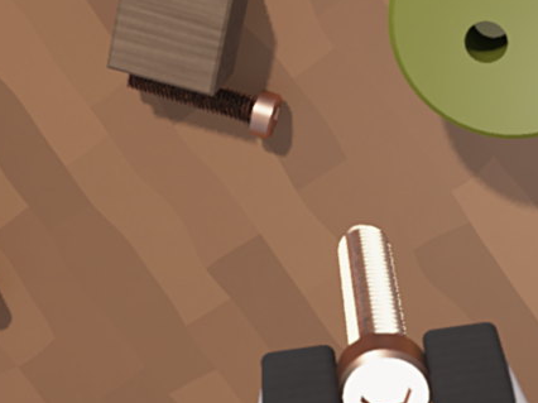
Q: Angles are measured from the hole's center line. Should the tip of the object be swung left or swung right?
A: It should be swung right.

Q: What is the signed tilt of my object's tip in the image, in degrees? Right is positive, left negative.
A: -13°

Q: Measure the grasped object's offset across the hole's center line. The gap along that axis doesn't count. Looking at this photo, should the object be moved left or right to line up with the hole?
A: It should be moved right.

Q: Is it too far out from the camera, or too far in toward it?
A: Too far out from the camera, 2.3 mm.

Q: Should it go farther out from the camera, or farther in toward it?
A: Farther in toward the camera, 2.3 mm.

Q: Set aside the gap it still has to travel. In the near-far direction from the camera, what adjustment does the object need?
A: Move it nearer the camera.
